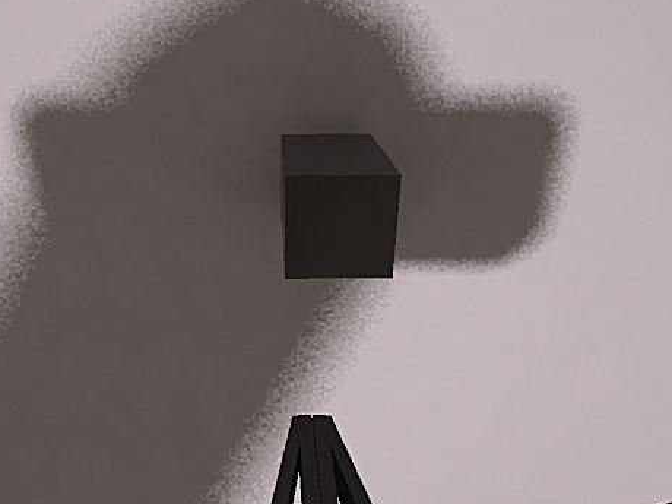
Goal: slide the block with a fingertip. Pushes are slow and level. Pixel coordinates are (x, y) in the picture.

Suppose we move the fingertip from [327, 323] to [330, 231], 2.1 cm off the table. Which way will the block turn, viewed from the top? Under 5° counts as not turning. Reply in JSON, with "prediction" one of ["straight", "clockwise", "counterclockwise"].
{"prediction": "straight"}

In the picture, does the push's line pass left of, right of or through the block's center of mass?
Through it

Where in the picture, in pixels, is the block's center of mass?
[331, 199]

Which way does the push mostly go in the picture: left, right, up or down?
up
